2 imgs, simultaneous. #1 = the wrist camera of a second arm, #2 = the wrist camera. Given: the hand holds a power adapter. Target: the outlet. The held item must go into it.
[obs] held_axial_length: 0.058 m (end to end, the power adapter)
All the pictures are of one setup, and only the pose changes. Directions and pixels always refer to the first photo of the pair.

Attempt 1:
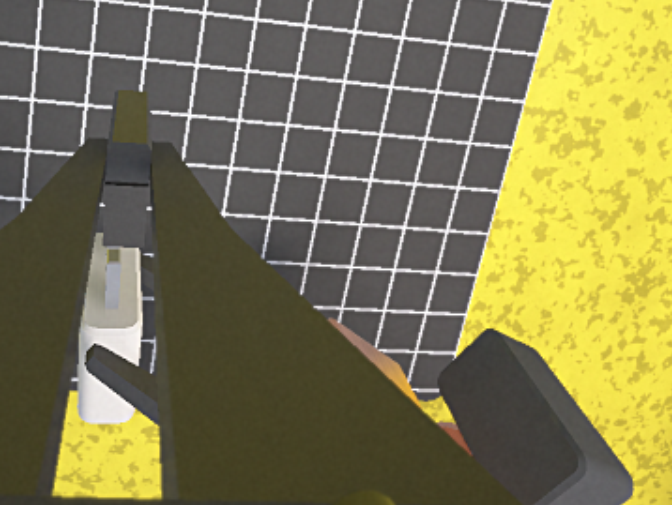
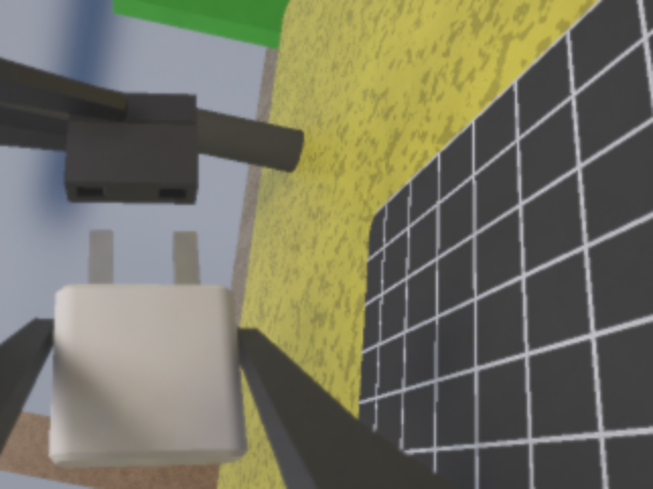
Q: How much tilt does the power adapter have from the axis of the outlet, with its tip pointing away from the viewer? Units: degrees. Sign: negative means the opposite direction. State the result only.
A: -2
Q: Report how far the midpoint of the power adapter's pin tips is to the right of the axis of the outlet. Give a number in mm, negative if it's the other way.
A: -2.9
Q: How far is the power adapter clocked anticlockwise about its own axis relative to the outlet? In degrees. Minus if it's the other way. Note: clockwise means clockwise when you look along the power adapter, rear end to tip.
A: -3
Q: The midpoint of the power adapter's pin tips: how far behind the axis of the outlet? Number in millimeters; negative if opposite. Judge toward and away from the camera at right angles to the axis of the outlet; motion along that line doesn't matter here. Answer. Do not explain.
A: 3.2
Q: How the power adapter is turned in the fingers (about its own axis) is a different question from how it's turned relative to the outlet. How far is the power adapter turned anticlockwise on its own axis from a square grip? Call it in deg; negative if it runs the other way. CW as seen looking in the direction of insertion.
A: -3
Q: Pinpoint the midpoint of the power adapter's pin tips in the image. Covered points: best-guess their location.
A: [114, 230]

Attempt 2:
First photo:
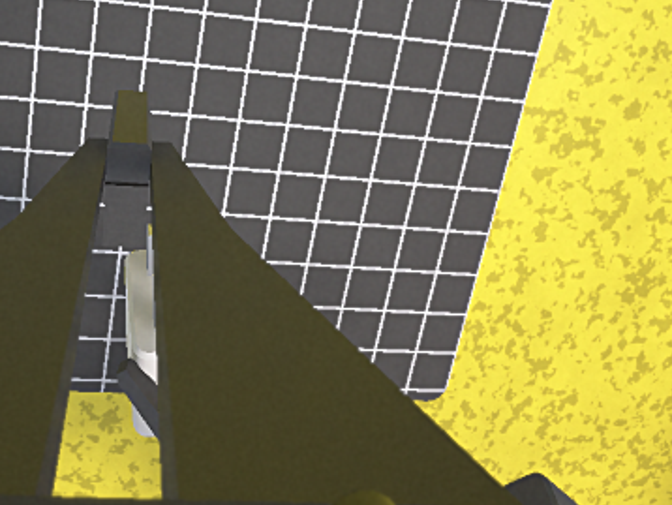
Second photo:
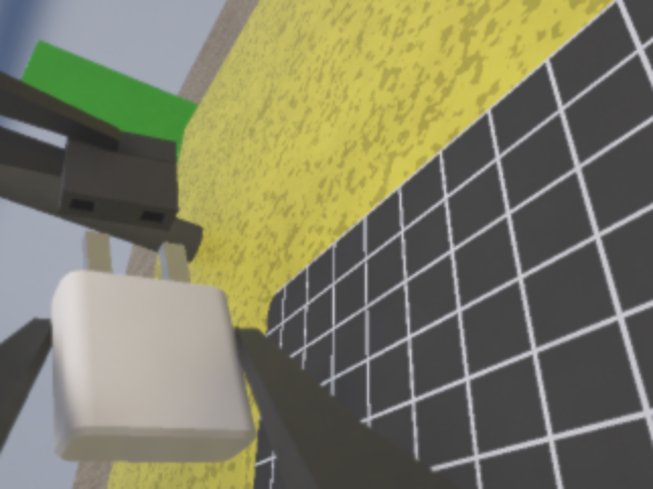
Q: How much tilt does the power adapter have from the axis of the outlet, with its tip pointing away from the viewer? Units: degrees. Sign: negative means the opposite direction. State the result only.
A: -5
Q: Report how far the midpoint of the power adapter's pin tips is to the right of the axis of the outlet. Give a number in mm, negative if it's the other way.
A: 10.5
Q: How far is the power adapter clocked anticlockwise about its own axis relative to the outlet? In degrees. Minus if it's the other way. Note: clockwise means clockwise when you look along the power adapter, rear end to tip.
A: -6
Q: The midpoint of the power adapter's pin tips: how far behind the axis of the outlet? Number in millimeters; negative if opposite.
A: 2.9
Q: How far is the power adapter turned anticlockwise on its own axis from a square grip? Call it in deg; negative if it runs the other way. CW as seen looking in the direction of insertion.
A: -19
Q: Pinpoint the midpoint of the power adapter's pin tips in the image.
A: [157, 254]

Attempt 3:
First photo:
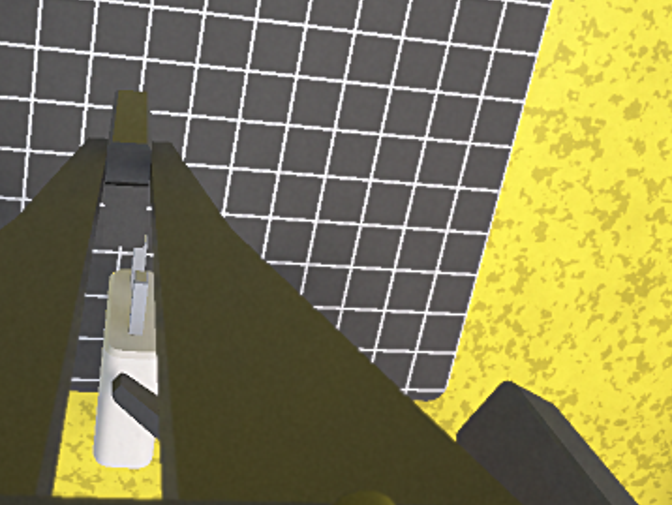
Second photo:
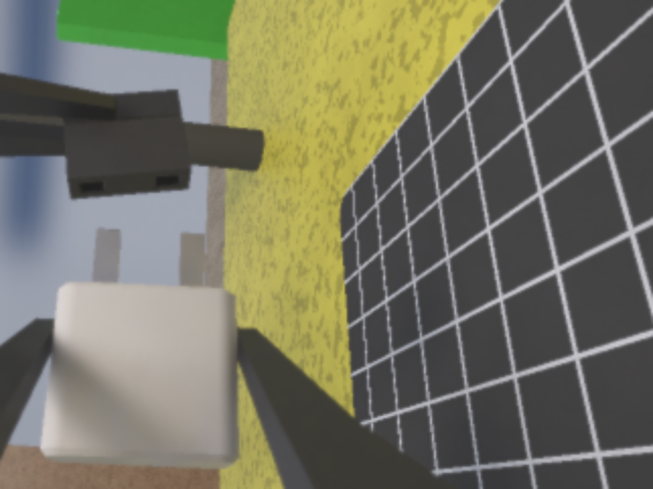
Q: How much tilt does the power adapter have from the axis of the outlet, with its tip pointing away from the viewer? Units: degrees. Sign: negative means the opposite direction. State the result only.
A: 9
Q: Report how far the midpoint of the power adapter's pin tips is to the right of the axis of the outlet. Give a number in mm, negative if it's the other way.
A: 5.8
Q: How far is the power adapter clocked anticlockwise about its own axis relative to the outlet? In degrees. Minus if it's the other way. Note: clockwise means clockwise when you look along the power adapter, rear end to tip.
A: 0
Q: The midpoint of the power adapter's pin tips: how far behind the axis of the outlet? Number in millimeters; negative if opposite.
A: 3.6
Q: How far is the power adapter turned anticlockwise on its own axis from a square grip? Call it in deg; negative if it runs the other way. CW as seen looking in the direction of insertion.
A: 0
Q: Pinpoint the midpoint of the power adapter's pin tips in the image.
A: [141, 255]

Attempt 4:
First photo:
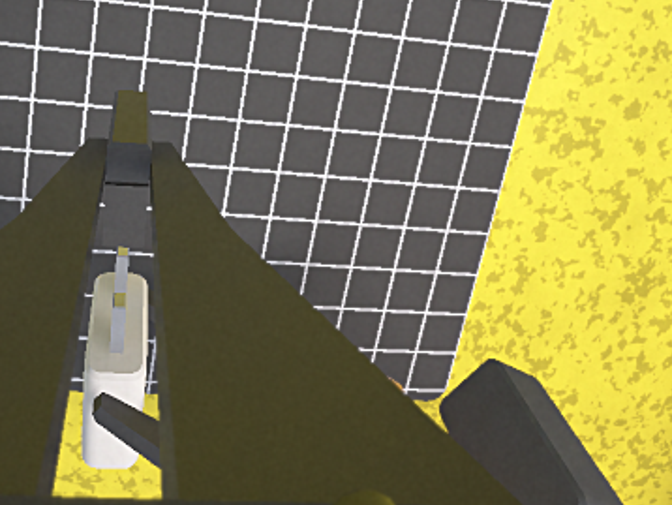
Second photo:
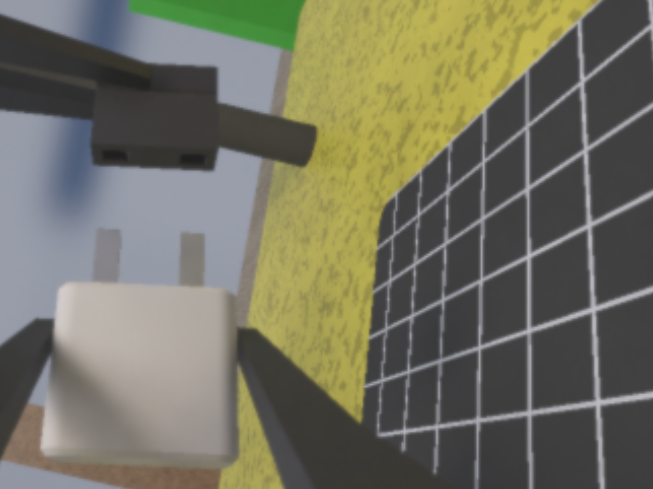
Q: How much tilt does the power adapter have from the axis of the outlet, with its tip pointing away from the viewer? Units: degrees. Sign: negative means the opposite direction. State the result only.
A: 0
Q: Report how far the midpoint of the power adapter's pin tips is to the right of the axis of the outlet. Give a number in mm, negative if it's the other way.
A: 0.0
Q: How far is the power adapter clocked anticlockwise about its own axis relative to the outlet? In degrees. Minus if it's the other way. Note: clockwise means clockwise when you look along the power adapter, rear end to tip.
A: 0
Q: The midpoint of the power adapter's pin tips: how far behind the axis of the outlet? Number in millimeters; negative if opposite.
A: 0.0
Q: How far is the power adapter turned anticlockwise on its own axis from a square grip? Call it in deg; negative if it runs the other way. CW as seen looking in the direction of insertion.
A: 0
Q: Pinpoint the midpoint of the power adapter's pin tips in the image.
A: [121, 273]

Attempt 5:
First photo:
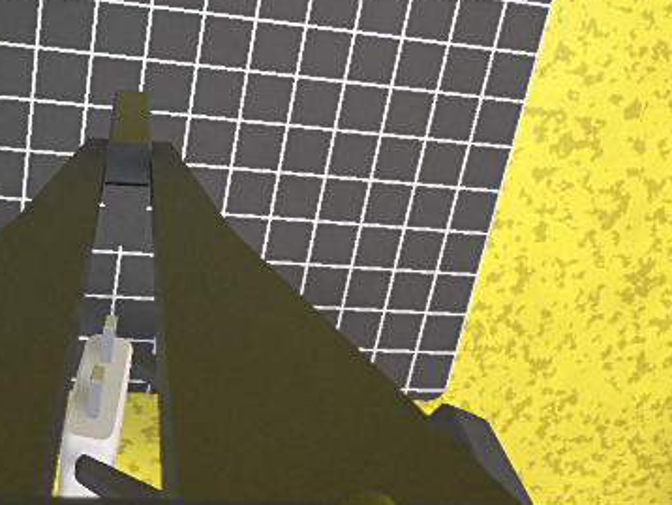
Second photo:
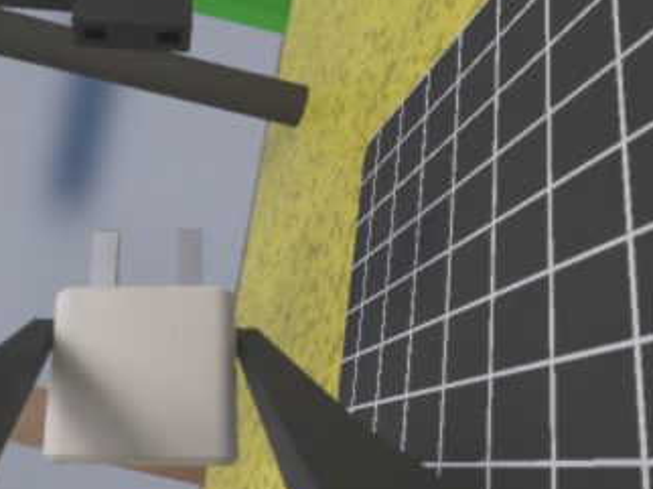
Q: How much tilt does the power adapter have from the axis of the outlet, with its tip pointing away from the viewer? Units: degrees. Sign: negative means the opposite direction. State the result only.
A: -1
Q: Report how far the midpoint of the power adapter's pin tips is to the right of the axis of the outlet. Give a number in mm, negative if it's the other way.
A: -4.1
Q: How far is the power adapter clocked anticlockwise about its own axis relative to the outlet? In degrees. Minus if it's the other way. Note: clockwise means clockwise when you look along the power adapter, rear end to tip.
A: 7
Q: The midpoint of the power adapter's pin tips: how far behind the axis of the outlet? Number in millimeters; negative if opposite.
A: 7.8
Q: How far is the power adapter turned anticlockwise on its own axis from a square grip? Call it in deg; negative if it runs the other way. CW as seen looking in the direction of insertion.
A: 7
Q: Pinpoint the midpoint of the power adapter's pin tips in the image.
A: [104, 345]
